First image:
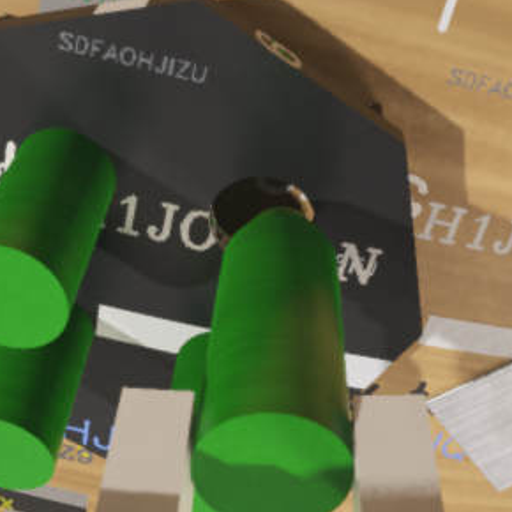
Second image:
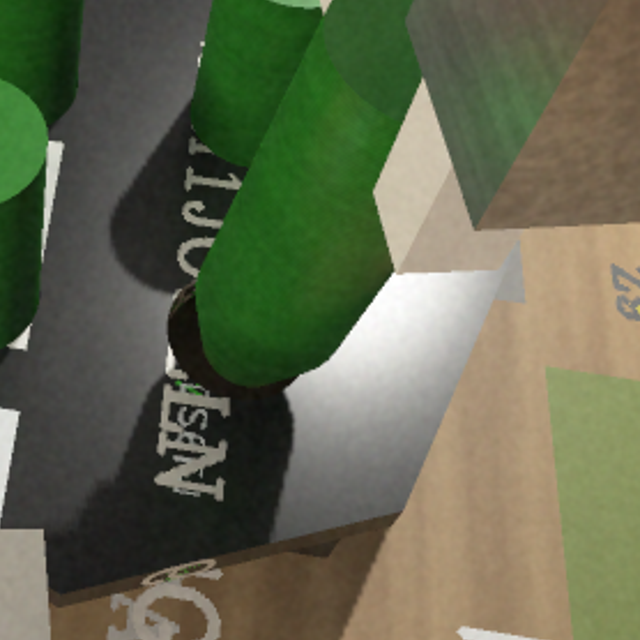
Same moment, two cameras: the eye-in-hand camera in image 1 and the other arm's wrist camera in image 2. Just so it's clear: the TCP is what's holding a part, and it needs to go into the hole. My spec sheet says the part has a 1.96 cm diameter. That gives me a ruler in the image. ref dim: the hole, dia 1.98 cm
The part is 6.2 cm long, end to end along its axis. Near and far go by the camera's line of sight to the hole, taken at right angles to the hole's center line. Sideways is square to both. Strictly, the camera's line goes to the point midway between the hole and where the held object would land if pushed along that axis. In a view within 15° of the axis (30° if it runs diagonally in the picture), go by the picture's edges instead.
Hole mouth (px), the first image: (261, 222)
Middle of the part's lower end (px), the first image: (281, 235)
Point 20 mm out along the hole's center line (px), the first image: (256, 288)
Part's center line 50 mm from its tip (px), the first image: (274, 411)
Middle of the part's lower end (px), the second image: (245, 345)
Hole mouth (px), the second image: (238, 332)
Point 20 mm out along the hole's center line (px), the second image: (262, 259)
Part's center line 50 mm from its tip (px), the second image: (377, 125)
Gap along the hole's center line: 4 mm
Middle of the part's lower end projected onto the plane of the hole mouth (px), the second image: (240, 358)
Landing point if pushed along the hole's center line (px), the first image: (281, 224)
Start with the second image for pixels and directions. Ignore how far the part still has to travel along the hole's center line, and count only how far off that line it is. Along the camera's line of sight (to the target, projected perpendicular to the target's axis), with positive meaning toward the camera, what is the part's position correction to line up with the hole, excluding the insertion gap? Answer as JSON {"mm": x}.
{"mm": -4}
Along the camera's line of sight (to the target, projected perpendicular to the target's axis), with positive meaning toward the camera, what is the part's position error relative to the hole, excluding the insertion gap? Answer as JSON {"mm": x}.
{"mm": 4}
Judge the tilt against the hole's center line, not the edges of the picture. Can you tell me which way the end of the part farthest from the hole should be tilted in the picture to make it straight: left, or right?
Left
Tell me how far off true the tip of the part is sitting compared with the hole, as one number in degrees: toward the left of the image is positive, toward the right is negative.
6°
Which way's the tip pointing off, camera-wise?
Toward the camera.
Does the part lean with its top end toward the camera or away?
away
